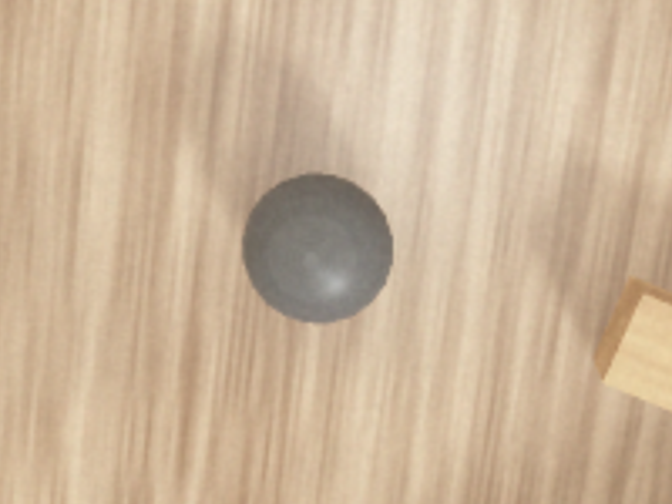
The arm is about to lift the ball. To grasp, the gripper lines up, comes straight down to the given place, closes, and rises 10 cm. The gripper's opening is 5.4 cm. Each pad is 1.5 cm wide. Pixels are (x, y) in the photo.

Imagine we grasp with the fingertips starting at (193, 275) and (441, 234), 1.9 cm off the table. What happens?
It's held firmly, and lifts cleanly.
